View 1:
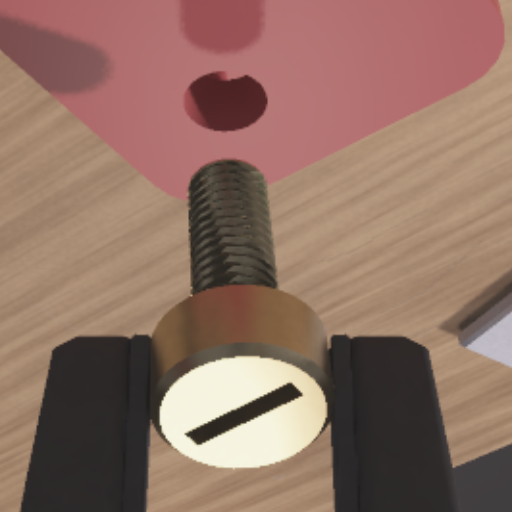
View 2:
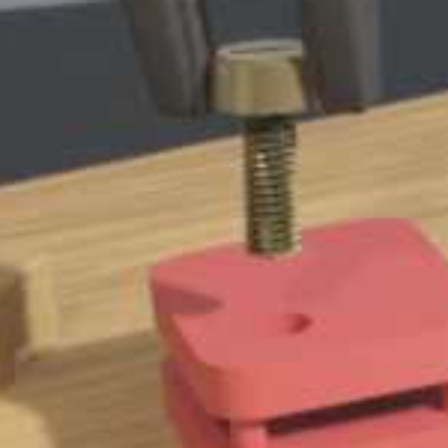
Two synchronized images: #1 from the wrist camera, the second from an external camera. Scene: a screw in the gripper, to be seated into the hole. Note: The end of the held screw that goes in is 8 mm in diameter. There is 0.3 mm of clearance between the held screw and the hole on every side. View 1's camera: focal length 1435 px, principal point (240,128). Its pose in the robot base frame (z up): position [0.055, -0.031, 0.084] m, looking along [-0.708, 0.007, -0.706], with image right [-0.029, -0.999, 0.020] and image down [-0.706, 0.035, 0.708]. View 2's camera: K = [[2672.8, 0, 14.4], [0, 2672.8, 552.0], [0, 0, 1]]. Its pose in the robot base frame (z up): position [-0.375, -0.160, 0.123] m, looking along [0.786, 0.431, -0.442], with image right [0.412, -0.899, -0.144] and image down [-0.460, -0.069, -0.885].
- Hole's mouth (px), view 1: (225,101)
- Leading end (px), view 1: (227,187)
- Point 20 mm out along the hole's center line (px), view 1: (228,252)
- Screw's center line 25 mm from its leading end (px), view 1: (241,383)
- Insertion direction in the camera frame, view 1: [-0.02, -0.71, 0.71]
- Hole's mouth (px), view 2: (282,324)
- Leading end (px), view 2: (272,252)
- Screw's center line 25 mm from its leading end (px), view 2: (267,74)
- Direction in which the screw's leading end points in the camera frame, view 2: [0.06, 0.93, 0.36]
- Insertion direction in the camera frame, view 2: [0.14, 0.89, 0.44]
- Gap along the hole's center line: 1.1 cm
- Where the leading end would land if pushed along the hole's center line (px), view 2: (280,326)
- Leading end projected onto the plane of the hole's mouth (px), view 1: (226,107)

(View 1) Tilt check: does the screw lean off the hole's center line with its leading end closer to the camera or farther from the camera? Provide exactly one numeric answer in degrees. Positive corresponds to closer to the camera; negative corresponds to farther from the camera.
-7

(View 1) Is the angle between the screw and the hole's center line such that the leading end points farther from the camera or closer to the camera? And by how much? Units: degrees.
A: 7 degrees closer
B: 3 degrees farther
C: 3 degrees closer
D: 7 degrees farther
D

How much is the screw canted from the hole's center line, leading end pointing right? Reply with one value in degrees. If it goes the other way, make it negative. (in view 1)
-2

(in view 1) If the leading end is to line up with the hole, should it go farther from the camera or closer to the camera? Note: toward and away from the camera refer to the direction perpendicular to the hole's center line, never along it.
Closer

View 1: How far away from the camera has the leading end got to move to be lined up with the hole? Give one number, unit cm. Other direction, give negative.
-0.1
